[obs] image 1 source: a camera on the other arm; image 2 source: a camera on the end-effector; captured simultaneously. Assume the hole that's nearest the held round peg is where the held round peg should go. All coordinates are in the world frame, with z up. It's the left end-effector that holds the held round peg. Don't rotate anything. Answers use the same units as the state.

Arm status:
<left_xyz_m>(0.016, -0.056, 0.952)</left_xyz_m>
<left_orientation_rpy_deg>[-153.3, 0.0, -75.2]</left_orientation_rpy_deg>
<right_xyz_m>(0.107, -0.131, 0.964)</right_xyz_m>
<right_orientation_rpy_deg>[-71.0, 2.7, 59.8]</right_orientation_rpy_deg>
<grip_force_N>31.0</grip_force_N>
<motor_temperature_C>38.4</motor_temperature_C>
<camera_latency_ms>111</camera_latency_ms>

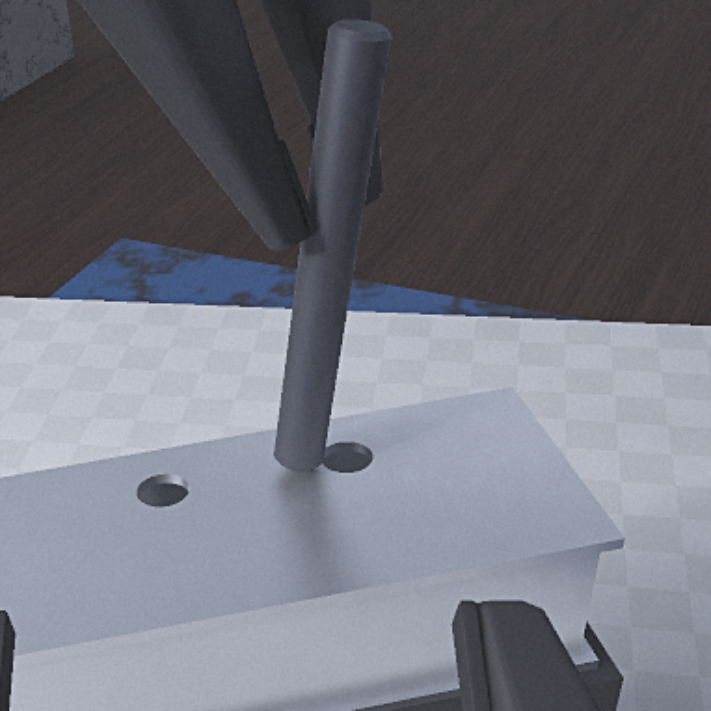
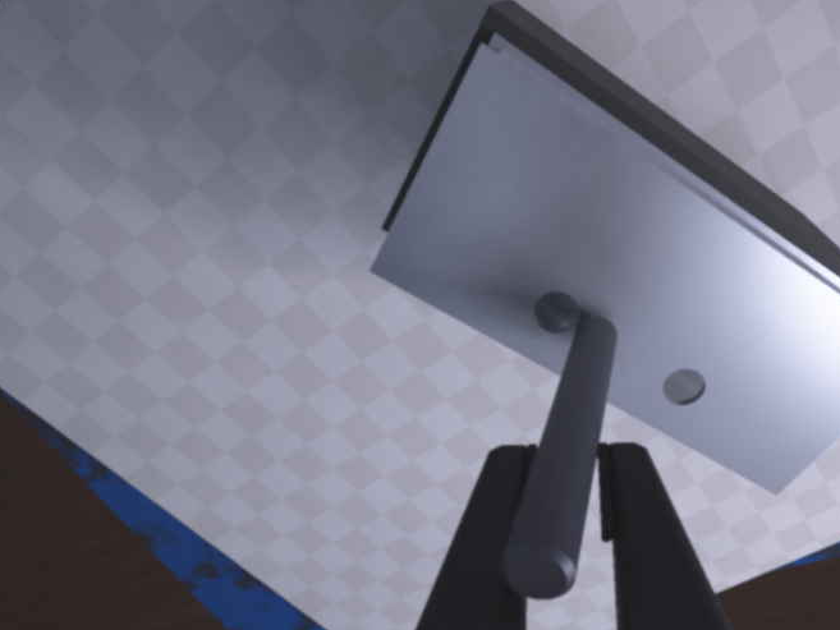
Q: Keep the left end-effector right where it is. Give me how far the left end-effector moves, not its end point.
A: (0.000, 0.000, 0.000)
